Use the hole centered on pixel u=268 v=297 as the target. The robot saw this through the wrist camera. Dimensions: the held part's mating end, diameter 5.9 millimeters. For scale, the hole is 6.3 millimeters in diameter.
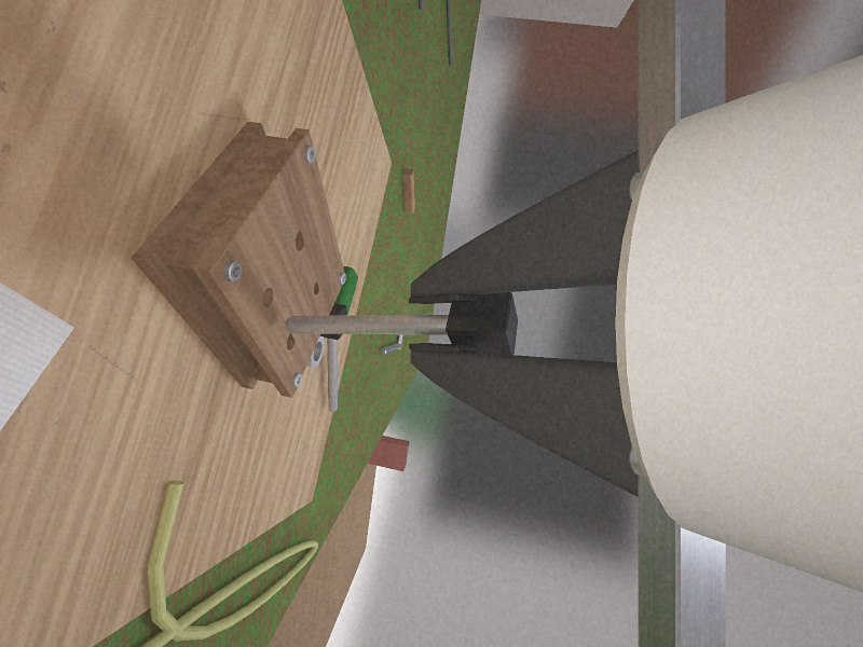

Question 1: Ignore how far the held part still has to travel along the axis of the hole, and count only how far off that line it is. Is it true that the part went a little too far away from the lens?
Yes
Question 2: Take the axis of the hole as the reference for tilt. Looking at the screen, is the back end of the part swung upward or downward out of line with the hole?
upward
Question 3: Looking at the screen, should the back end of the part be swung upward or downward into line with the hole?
downward
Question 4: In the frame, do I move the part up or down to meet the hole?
up
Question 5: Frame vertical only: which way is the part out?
Toward the bottom
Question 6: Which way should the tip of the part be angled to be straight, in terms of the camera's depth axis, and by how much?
Toward the camera, 15°
